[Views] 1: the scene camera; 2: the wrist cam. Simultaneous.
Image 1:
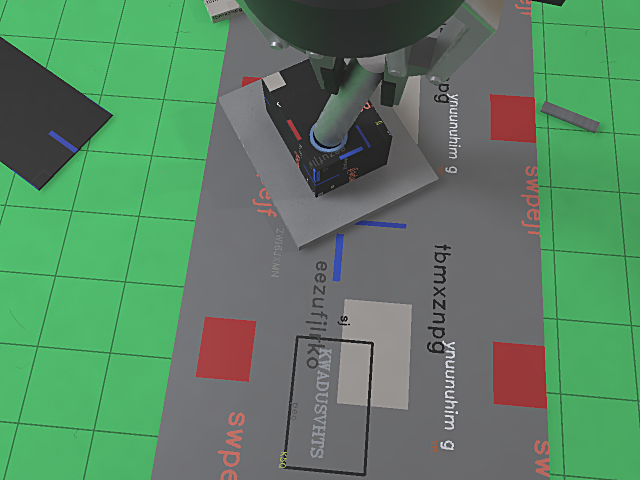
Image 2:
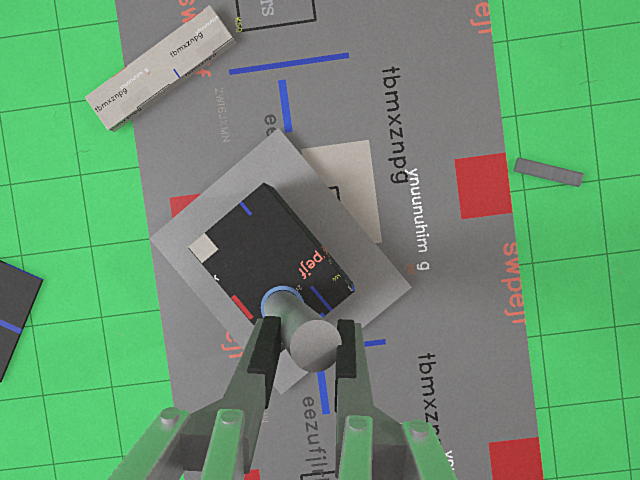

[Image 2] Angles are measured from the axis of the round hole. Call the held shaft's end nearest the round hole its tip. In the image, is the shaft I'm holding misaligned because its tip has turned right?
No
